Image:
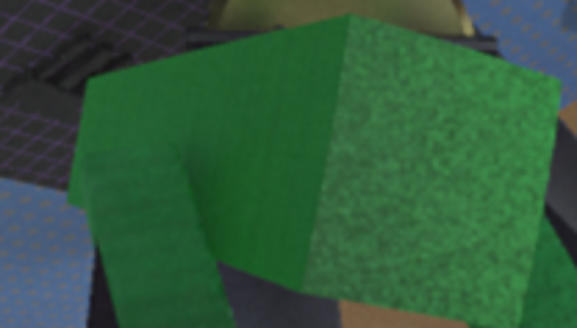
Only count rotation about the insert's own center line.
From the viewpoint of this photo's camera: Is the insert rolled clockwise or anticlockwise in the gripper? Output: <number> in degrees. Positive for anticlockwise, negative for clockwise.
-19
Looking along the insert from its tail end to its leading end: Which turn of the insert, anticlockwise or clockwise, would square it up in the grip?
anticlockwise
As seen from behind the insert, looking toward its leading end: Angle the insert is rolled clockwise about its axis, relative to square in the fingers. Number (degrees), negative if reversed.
19
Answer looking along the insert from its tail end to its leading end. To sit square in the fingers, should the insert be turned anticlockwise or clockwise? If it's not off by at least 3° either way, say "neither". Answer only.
anticlockwise
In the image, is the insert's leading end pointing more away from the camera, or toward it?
away
